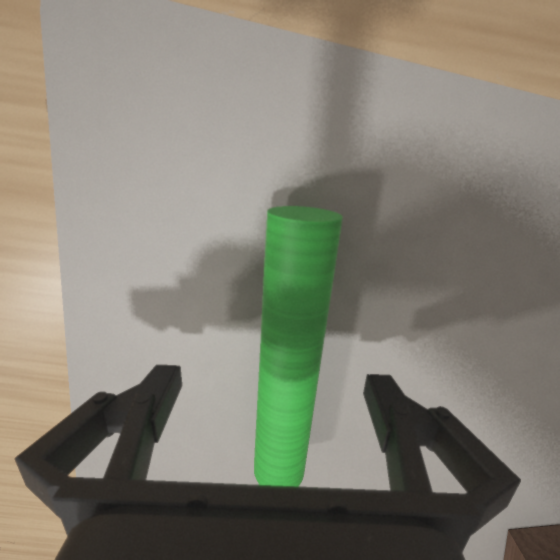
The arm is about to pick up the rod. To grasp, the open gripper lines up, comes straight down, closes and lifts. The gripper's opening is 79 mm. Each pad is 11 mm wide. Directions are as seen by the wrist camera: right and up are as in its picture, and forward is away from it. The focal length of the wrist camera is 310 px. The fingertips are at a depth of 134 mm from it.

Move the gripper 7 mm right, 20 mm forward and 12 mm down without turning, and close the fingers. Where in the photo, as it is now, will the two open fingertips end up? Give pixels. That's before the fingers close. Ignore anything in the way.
[208, 388] and [367, 395]

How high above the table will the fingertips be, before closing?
17 mm

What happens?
It's held firmly, and lifts cleanly.
